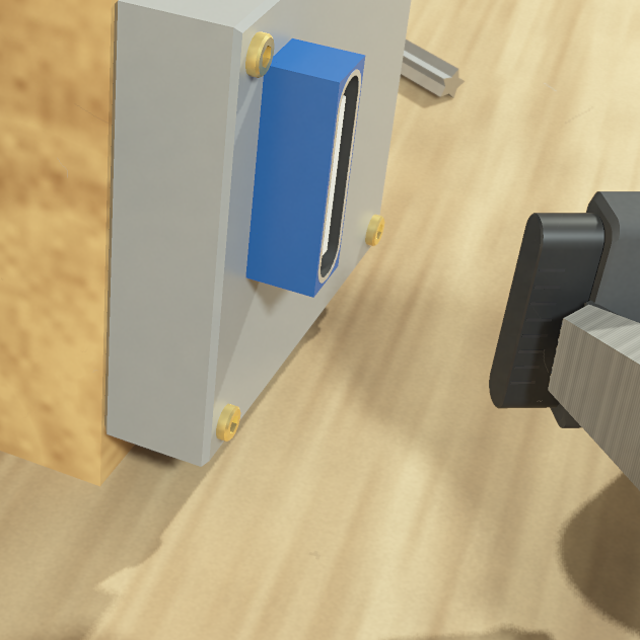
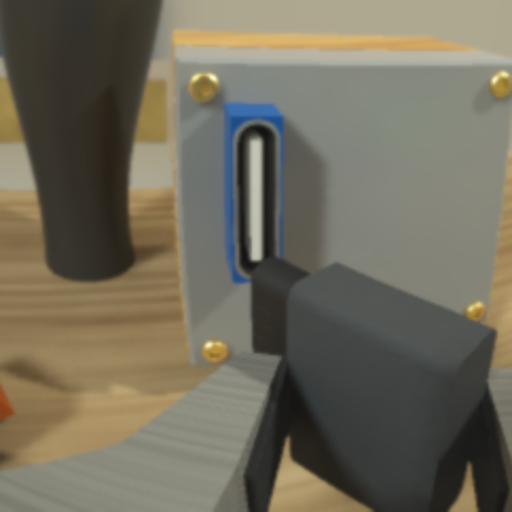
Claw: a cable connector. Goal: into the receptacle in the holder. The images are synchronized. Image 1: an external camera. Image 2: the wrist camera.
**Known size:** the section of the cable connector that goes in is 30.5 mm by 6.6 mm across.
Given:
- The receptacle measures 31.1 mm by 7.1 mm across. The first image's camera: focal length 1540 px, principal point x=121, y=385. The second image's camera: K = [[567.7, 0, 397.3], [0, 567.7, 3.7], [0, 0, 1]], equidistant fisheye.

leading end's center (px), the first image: x=513, y=314
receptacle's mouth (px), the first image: x=338, y=180
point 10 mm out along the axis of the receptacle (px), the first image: x=407, y=198
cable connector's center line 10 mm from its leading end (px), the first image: x=585, y=313
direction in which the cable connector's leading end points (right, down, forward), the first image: [-1.00, 0.01, -0.10]
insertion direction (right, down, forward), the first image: [-0.89, -0.29, 0.35]
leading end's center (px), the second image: x=267, y=343
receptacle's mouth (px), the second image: x=256, y=204
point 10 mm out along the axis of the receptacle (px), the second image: x=266, y=227
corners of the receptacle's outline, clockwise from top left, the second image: x=237, y=124, x=276, y=124, x=275, y=274, x=239, y=277
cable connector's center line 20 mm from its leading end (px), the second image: x=378, y=407
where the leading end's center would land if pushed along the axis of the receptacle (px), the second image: x=238, y=257
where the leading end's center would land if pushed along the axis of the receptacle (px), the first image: x=321, y=259
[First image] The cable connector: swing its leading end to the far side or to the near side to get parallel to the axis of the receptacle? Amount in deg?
29 degrees to the far side
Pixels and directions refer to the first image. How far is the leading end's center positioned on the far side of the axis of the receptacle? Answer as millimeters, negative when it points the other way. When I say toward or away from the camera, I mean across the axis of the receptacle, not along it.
3
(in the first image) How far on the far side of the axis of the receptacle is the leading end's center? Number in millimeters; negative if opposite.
3
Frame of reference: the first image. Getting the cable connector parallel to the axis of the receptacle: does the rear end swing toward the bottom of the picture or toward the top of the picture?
down
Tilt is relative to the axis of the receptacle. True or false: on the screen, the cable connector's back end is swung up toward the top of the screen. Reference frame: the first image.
True
